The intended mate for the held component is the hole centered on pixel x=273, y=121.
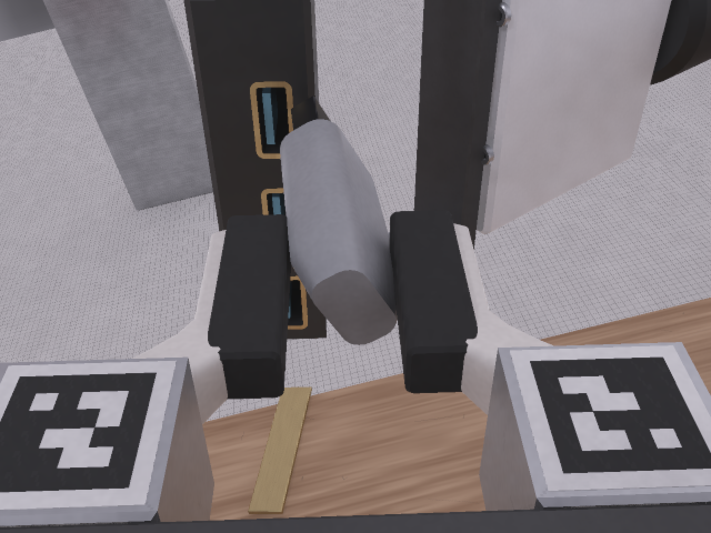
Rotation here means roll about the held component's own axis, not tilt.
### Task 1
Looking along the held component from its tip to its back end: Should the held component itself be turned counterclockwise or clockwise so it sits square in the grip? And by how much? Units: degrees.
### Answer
29 degrees counterclockwise
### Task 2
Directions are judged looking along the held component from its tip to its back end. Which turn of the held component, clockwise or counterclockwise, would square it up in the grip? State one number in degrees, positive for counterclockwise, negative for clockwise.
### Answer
29
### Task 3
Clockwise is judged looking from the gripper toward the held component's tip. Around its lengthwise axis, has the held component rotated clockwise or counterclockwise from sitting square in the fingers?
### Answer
Counterclockwise
